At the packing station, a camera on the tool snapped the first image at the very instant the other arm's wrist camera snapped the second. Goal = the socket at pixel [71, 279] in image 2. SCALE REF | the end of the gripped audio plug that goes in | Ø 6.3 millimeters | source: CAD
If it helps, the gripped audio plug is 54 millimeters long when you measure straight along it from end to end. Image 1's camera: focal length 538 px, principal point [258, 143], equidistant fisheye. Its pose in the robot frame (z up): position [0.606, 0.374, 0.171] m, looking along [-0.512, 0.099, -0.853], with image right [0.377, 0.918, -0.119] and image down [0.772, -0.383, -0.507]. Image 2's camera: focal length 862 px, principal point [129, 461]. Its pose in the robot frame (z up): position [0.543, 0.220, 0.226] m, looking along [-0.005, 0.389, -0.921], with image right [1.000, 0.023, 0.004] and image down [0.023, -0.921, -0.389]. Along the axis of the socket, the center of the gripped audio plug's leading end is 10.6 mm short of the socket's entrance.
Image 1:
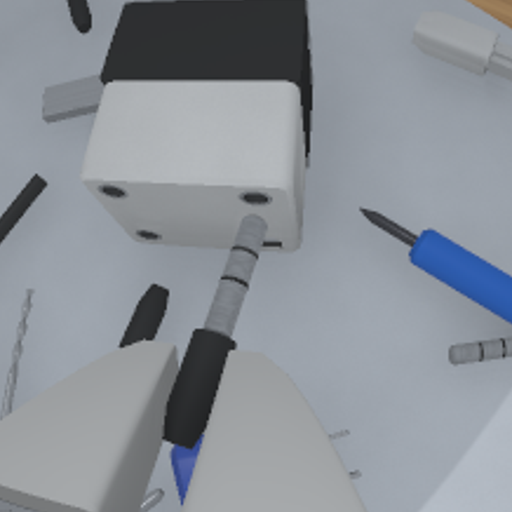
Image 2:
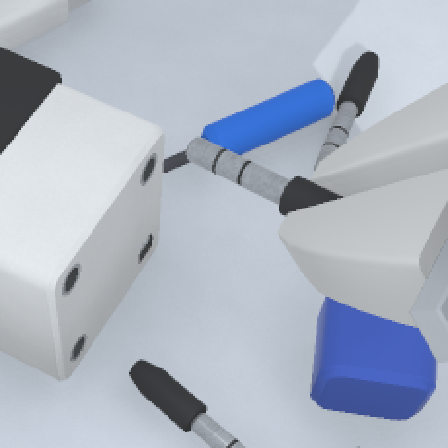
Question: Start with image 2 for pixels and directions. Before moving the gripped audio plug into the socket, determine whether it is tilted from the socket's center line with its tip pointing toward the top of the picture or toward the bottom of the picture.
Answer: up

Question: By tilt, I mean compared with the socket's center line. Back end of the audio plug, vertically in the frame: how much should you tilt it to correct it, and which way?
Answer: 3°, up

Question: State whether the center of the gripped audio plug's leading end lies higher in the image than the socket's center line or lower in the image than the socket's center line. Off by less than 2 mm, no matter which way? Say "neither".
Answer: higher

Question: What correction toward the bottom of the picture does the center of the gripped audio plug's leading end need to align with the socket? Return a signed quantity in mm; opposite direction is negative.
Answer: 41.6

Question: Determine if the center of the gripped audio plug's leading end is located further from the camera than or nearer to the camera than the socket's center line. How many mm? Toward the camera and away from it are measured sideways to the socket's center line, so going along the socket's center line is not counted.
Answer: further, 15.6 mm

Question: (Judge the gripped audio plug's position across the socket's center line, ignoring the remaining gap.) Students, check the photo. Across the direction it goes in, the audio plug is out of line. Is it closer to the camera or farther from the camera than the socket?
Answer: Farther

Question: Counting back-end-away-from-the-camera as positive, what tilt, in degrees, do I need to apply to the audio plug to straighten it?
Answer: 13 degrees

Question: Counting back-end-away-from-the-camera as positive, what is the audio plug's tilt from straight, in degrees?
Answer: -13 degrees

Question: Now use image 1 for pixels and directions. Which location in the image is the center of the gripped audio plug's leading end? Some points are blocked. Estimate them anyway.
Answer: [256, 219]

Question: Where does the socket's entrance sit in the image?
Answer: [113, 191]

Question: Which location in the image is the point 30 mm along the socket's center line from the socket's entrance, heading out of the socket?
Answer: [90, 294]

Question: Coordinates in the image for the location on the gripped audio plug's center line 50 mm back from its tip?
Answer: [183, 426]

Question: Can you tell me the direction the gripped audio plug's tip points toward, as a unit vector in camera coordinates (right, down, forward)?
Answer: [0.28, -0.76, 0.58]

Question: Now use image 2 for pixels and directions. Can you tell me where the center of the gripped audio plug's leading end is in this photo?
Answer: [191, 147]

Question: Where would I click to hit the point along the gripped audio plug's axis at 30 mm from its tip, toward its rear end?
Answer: [290, 195]

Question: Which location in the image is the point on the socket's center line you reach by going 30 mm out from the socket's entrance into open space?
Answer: [176, 329]

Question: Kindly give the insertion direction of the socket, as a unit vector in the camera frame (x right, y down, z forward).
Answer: [-0.87, -0.45, 0.19]

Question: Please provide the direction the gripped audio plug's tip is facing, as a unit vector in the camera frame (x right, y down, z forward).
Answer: [-0.76, -0.52, 0.38]

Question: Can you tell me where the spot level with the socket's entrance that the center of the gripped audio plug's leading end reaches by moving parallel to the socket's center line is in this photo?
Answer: [154, 131]

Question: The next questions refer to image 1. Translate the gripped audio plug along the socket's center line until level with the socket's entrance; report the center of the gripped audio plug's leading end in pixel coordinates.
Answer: [260, 179]
